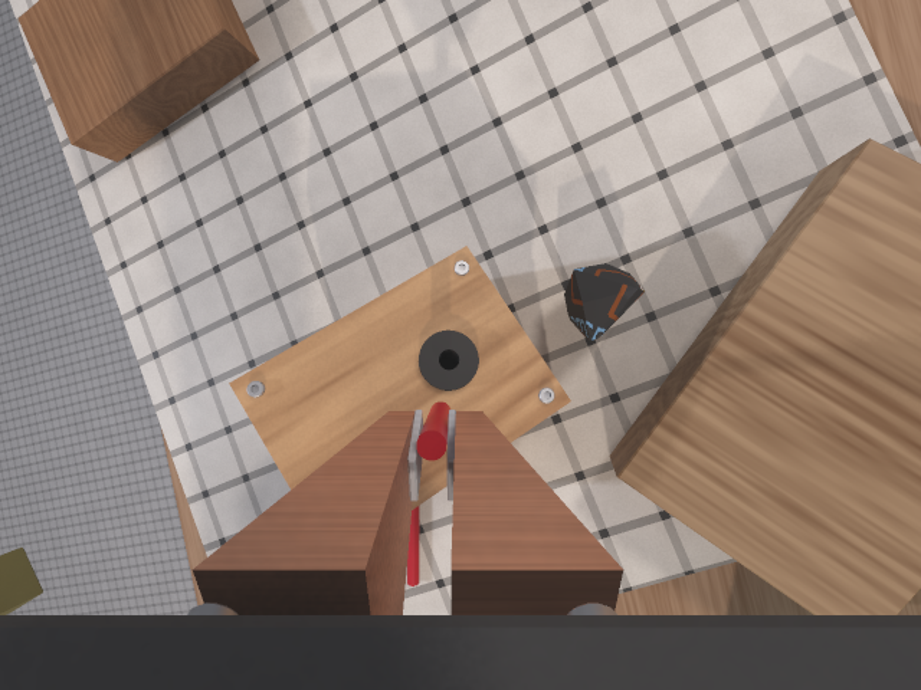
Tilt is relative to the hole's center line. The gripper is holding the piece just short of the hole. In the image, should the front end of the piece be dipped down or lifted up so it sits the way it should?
down
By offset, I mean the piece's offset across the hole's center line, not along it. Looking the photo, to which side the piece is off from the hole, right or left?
Left
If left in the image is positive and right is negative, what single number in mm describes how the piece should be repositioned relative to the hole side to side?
-3 mm
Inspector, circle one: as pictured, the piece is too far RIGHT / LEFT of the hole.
Left
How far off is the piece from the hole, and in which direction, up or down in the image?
15 mm down
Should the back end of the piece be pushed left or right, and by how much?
Right, 5°
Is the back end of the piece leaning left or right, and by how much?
Left, 5°
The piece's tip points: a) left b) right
b
